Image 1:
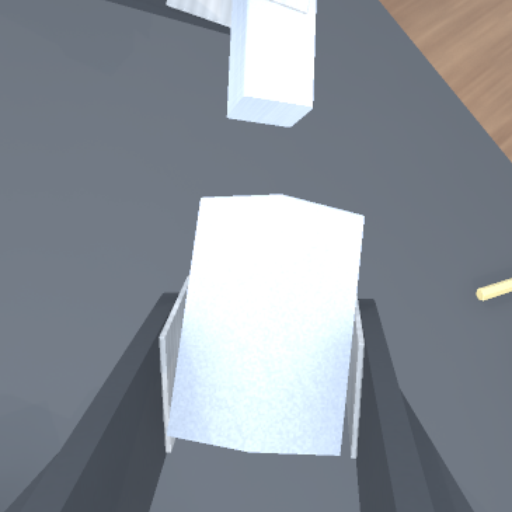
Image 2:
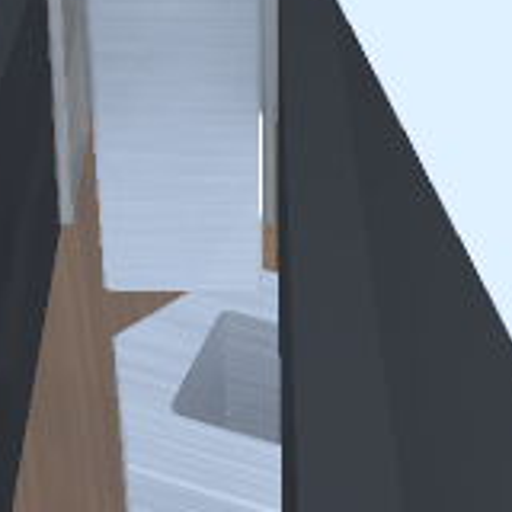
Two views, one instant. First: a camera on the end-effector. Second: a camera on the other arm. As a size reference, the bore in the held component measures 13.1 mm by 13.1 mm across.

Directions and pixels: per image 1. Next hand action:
Tilt the held component's rear end 5° to the right and 3° further from the camera, pivoting on its leading end. Turn it 21° clockwise, as seen from its rear end. Shift the held component 3.3 mm to the left and 5.7 mm further from the camera. Then push it straight on.
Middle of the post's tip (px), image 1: (268, 112)
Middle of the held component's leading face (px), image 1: (283, 216)
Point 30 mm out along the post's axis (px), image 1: (262, 278)
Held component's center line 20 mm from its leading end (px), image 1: (269, 335)
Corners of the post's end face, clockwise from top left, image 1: (244, 95), (314, 107), (290, 127), (225, 117)
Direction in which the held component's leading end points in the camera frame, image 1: [0.11, -0.98, 0.16]
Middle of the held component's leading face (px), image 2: (262, 376)
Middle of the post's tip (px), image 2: (186, 230)
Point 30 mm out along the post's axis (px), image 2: (193, 463)
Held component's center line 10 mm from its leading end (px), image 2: (264, 457)
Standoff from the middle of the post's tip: 19.8 mm
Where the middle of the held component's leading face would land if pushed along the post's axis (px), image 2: (262, 217)
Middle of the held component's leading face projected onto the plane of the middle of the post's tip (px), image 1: (288, 102)

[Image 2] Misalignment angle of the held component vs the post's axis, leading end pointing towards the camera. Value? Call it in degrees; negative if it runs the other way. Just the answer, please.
-5

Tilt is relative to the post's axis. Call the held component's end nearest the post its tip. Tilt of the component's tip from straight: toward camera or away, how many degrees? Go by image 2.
Away, 5°

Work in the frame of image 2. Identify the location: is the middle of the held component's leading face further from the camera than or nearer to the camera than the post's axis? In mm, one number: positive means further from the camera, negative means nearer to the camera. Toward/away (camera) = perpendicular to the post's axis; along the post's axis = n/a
1.2

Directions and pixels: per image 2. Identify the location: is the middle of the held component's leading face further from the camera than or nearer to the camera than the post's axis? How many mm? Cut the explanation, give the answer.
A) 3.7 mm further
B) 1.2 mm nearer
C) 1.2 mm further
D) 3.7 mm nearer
C
